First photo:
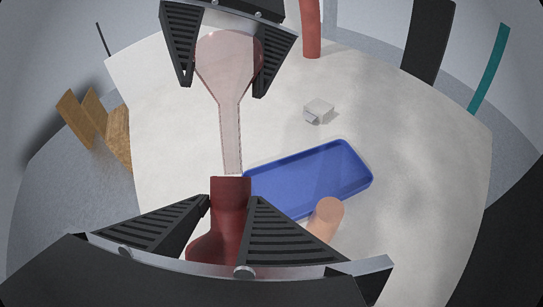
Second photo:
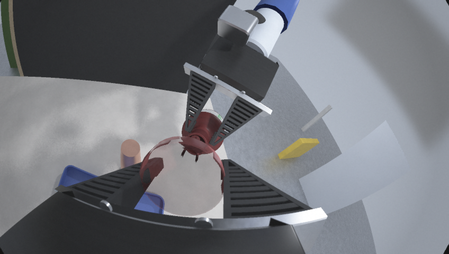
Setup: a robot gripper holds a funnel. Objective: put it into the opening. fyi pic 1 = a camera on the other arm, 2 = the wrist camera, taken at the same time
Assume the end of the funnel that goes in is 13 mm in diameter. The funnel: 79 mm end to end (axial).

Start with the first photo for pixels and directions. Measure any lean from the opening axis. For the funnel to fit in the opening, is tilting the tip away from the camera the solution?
No

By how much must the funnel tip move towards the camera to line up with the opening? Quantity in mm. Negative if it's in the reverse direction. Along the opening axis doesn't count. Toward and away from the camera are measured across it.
-4.4

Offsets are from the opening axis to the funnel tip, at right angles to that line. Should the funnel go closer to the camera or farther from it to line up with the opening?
Farther

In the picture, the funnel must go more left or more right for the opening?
More left

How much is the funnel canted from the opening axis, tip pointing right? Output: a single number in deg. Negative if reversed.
6

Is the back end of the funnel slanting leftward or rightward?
It slants leftward.
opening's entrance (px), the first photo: (230, 176)
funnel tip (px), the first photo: (233, 174)
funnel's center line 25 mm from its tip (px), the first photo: (230, 130)
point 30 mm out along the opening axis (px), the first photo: (232, 126)
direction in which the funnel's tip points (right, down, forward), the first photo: [0.10, 0.99, -0.11]
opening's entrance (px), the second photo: (195, 144)
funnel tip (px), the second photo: (195, 140)
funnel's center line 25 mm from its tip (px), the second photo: (192, 149)
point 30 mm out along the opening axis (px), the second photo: (188, 155)
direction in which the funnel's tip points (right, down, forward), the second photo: [-0.08, -0.19, 0.98]
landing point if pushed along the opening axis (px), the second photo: (195, 140)
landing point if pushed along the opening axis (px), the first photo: (233, 176)
